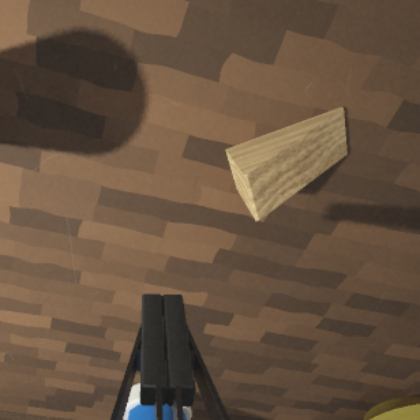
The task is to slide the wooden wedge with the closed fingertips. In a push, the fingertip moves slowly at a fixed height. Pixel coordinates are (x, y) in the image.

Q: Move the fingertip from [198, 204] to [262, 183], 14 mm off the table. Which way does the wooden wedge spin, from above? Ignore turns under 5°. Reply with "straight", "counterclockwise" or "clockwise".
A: counterclockwise
